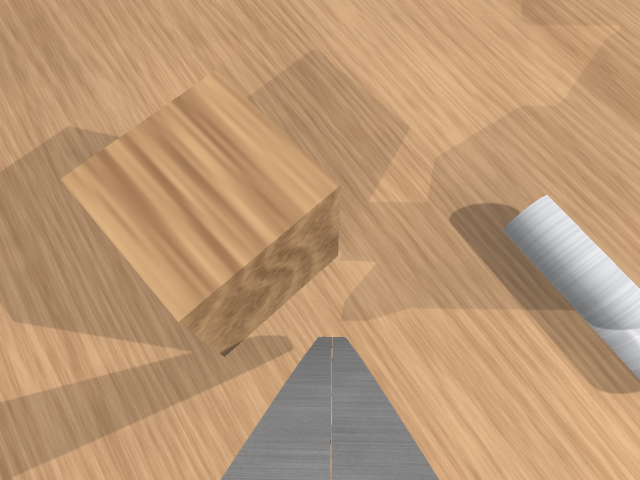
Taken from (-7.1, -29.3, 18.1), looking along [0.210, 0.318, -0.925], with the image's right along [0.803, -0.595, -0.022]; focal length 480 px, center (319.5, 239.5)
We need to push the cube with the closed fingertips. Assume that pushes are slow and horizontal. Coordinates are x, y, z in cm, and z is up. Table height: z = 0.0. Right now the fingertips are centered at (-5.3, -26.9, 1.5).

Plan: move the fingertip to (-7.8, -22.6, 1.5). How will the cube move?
It slides, and turns clockwise by about 30° (seen from above).

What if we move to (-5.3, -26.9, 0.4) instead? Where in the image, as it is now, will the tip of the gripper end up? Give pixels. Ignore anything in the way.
(332, 347)
